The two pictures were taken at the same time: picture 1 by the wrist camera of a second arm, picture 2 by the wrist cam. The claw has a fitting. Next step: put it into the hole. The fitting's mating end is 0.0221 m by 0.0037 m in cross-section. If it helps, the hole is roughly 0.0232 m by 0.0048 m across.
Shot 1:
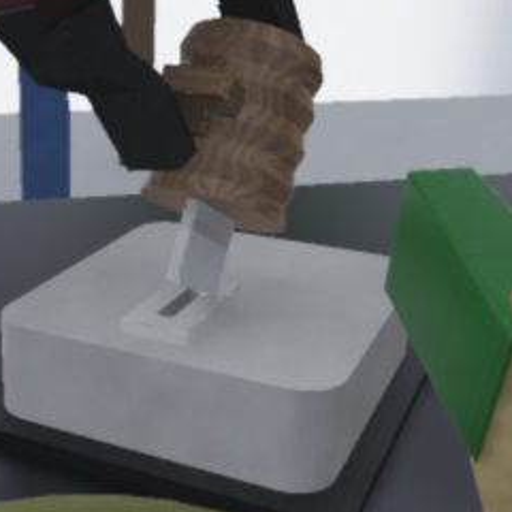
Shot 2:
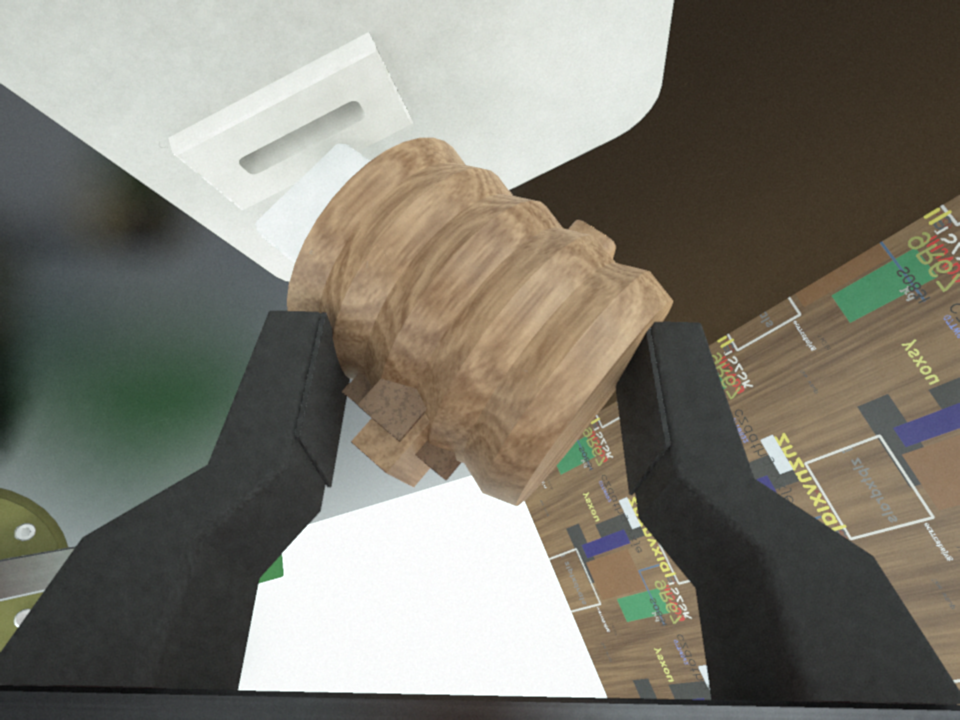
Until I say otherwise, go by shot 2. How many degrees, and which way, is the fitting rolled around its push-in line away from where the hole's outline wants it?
8° clockwise.
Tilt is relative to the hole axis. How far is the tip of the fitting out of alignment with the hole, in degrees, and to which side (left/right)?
27 degrees, left
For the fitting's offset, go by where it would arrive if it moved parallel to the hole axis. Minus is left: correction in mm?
3.0 mm
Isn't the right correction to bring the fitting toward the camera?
Yes
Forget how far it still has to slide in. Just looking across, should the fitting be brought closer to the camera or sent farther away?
closer
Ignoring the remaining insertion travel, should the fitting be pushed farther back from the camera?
No.
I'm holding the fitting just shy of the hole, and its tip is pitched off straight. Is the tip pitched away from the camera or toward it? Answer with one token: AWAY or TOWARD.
AWAY
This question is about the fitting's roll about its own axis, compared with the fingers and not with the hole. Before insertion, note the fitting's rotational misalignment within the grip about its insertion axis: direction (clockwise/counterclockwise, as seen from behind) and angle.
Counterclockwise, 10°
